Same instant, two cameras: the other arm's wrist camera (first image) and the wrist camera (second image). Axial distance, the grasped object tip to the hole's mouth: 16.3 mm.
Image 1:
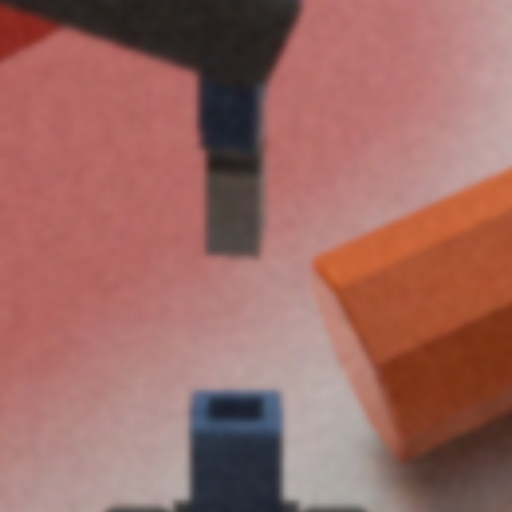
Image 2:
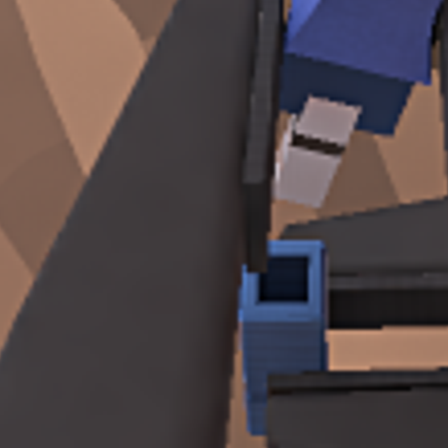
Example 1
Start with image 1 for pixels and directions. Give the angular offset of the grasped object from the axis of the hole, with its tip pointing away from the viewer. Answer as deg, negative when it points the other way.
14
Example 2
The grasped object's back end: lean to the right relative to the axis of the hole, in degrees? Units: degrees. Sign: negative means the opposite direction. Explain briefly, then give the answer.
Tip at [235, 242]
10 mm back along its center line: [235, 141]
If it were straight, that would be at [235, 128]
The difference has a component of 0.3 px to the left
At about 12.19 px/mm, that's 0.3 / 12.19 = 0.0 mm
Its back end leans asin(0.0 / 10) = 0° that way
Answer: 0
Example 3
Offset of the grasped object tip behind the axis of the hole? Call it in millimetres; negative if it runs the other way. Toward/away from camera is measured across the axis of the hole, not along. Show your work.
Image 1: tip at [235, 242], hole at [236, 408]
Image 2: tip at [298, 181], hole at [282, 278]
Let g be the gap along the axis, d the offset away from image 1's camera, and s the offset to the right in image 1
s ≈ 0.0 mm
In image 1 it looks 13.7 mm out along the axis: 0.89 g + 0.46 d = 13.7
In image 2 it looks 1.8 mm across the axis (right is positive): -1.0 d + 0.07 s = 1.8
Solving: g = 16.3 mm, d = -1.8 mm
Answer: -1.8
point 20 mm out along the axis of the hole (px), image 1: [236, 192]
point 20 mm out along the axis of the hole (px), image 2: [277, 157]
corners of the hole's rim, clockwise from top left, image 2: [257, 253], [309, 253], [308, 302], [255, 303]
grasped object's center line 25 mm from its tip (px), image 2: [363, 15]
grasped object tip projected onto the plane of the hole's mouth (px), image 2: [301, 278]
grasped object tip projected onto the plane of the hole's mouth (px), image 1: [235, 418]
